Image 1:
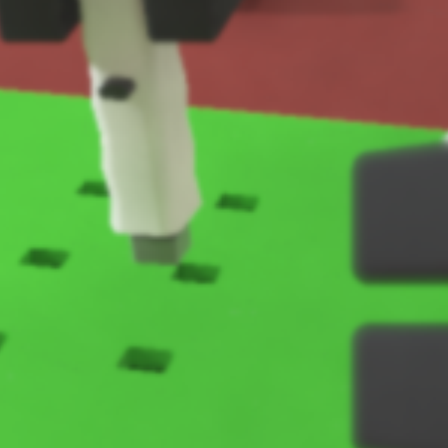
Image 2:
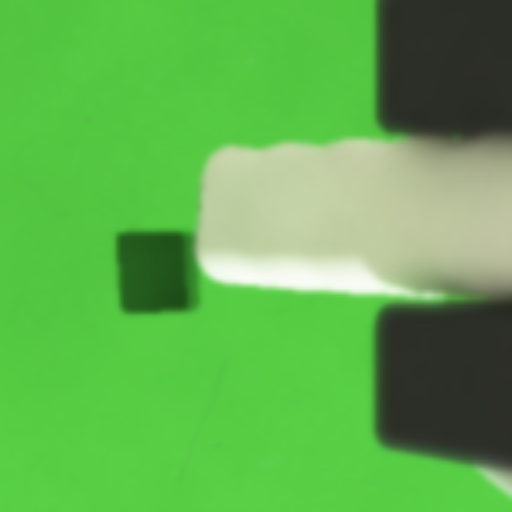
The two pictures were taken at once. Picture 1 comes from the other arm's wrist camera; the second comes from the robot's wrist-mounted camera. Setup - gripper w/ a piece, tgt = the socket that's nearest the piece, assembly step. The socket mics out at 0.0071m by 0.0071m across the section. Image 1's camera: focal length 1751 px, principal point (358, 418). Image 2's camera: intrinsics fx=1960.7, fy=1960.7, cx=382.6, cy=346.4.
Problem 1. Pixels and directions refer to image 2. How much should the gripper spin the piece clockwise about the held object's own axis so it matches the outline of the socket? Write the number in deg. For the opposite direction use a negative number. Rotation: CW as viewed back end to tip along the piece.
-7

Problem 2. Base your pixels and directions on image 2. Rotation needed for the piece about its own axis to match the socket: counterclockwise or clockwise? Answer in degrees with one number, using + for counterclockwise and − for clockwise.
7

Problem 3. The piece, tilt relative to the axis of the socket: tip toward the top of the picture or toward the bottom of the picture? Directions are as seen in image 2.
Up

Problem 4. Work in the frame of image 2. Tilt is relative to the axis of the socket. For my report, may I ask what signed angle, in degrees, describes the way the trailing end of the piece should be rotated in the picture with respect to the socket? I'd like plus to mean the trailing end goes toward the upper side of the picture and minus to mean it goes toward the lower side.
+6°

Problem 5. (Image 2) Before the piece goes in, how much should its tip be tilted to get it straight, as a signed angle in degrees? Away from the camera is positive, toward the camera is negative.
+5°

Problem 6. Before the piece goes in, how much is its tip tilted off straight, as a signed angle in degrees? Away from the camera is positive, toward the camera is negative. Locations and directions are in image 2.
-5°

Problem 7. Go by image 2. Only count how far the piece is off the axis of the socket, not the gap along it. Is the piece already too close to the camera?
No

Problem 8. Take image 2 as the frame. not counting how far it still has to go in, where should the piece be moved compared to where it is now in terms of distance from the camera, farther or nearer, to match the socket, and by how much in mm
nearer, 1.0 mm
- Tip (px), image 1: (163, 254)
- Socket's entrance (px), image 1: (146, 359)
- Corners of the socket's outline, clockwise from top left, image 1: (128, 345), (177, 351), (164, 373), (114, 368)
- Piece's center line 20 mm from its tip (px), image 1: (143, 115)
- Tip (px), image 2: (234, 218)
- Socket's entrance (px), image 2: (158, 270)
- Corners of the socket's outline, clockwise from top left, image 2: (114, 228), (196, 226), (201, 311), (119, 314)
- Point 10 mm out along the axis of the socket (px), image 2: (200, 261)
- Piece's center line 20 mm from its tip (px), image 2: (371, 219)
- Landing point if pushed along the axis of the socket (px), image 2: (162, 236)
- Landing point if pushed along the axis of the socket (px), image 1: (164, 363)

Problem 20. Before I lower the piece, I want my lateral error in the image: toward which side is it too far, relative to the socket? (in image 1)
The right.

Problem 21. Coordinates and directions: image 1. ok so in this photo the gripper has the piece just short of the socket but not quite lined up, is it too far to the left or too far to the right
too far to the right
